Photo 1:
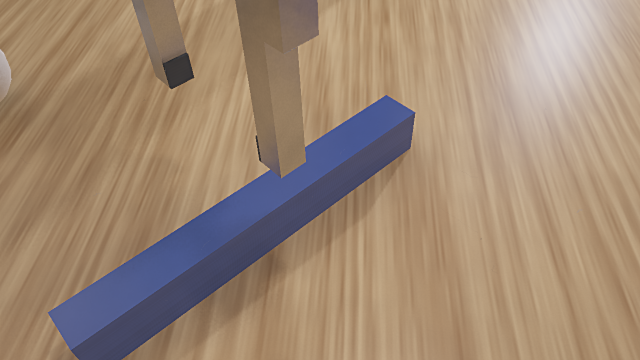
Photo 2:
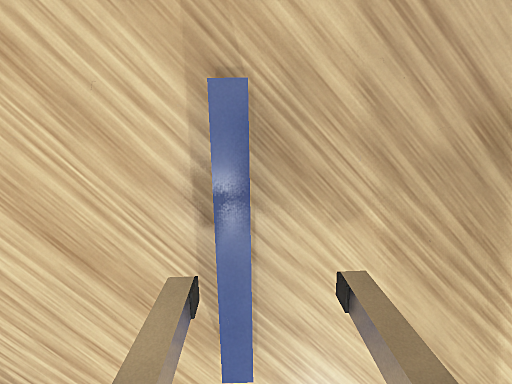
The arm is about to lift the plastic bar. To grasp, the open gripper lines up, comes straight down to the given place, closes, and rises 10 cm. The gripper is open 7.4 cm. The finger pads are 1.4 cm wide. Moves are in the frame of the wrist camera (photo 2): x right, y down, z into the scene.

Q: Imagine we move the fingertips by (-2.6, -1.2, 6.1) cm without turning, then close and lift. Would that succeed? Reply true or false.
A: true

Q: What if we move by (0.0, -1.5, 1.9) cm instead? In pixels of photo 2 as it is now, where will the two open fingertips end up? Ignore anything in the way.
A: (205, 252) and (326, 248)

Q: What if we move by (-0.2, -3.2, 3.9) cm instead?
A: (208, 220) and (316, 217)

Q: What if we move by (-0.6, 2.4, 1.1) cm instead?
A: (192, 322) and (320, 317)

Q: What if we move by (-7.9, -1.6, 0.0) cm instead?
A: (50, 257) and (189, 252)
